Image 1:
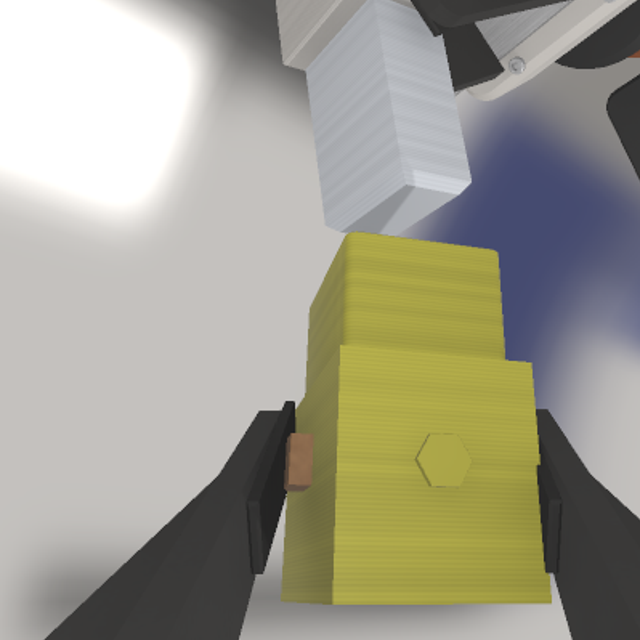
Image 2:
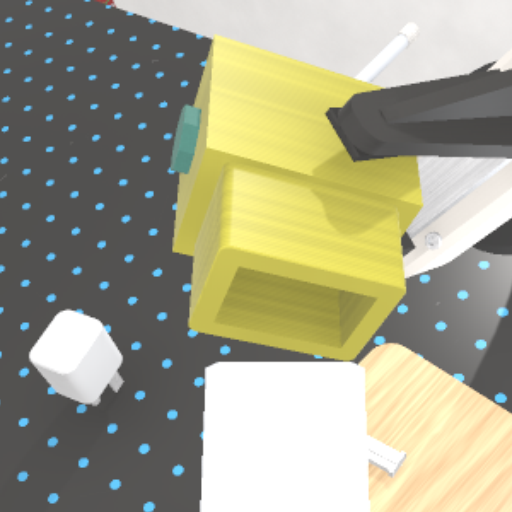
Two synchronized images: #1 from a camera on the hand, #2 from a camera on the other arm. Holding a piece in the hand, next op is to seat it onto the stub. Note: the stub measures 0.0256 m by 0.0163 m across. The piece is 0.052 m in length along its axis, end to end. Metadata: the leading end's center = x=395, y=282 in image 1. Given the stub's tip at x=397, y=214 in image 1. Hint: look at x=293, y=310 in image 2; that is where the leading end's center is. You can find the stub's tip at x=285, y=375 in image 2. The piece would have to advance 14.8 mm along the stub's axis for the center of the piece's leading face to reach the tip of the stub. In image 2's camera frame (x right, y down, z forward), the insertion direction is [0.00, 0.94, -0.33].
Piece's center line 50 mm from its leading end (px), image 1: x=396, y=588
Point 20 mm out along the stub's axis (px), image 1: x=413, y=314
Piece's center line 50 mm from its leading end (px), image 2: x=292, y=126

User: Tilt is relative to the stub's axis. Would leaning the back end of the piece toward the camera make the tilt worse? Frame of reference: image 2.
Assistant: No

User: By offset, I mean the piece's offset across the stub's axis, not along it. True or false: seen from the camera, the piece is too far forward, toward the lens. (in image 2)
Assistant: False

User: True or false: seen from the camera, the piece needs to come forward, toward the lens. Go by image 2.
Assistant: True

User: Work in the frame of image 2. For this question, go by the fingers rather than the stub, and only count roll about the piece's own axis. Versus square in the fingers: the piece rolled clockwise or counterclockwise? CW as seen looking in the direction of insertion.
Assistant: Clockwise
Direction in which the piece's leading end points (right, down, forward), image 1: [0.00, -0.91, 0.41]

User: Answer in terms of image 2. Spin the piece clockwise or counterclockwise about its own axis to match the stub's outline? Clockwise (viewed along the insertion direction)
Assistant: Clockwise
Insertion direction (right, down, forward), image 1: [-0.14, -0.94, 0.31]
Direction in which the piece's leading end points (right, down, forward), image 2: [0.00, 0.87, -0.50]
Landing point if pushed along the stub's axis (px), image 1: x=383, y=207
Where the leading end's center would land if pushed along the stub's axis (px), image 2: x=294, y=384
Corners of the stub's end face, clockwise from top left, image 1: x=340, y=232, x=406, y=184, x=458, y=194, x=390, y=239
